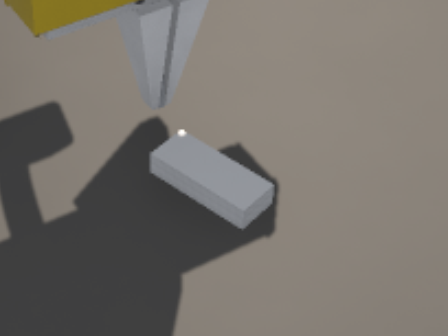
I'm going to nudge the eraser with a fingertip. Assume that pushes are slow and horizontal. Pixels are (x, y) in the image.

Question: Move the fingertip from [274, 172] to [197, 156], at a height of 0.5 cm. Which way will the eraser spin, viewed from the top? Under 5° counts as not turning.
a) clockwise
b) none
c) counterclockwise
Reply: c
